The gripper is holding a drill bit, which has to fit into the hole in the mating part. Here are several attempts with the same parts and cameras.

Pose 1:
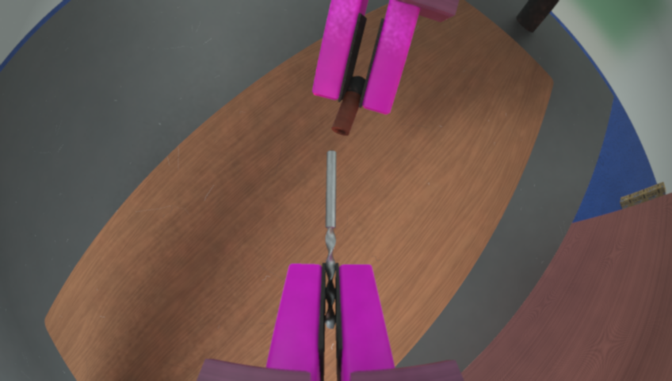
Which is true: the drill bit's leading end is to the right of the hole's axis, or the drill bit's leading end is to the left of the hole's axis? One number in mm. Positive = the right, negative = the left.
0
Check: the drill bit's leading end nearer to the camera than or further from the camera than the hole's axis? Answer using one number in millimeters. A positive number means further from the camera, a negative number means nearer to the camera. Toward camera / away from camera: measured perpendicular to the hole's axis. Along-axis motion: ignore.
-2
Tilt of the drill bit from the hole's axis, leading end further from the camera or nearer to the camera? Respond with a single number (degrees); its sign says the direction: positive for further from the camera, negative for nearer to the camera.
10
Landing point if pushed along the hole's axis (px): (340, 129)

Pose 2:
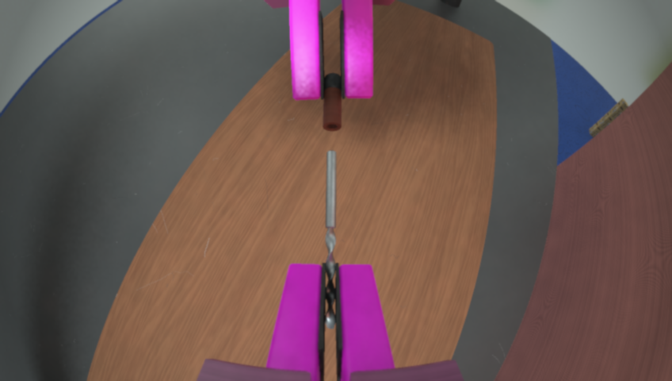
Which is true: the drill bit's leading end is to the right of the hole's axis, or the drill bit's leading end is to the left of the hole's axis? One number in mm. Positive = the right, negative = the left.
0
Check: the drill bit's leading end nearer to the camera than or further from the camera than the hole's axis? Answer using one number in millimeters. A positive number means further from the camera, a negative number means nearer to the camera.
0
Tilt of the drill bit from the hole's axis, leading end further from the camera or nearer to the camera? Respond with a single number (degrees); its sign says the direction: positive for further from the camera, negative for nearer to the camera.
0
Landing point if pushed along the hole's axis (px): (332, 126)

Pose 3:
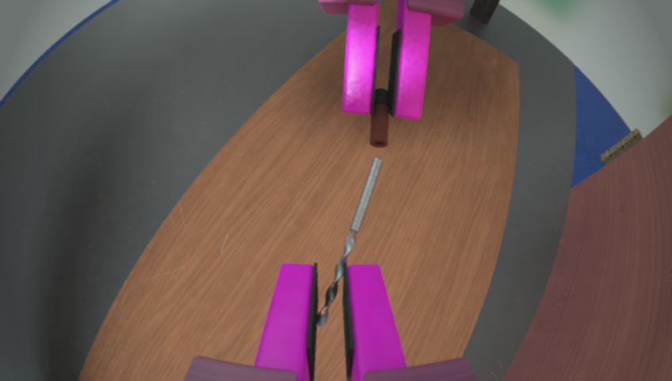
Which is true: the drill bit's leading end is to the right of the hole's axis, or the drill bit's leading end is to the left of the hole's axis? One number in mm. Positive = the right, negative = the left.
0
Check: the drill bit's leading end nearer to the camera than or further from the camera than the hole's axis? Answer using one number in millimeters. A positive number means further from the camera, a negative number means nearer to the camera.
-2
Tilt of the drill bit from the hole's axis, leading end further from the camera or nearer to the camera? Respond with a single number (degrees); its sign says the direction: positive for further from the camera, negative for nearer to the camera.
2
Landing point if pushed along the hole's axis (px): (379, 141)

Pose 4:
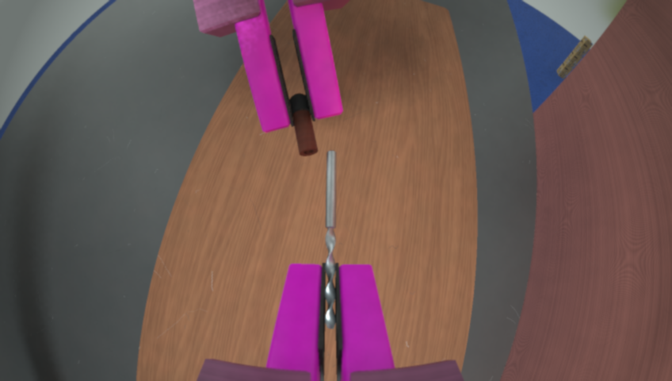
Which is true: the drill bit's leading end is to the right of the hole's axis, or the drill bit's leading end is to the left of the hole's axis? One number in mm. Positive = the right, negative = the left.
8
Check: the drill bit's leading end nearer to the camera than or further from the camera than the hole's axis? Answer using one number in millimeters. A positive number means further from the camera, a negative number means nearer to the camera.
-1
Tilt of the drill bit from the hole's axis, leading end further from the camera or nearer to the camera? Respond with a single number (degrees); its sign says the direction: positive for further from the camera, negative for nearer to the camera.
4
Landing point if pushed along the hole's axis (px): (330, 146)

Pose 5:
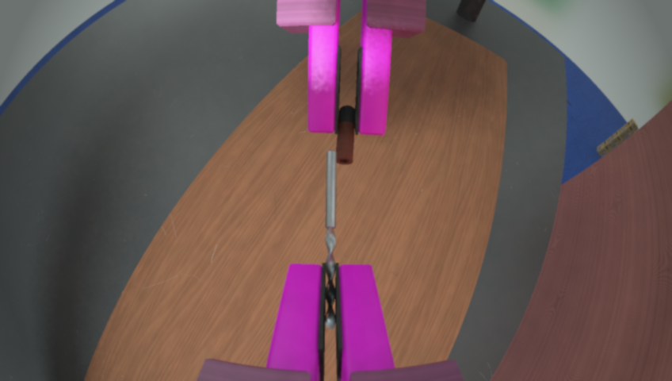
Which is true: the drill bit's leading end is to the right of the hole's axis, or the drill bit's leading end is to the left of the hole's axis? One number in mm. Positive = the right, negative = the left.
-5
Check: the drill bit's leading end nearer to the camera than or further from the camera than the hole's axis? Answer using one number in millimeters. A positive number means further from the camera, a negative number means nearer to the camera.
-9
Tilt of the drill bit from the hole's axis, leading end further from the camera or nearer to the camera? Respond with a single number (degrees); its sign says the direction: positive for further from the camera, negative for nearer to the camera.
0
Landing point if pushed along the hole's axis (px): (331, 151)
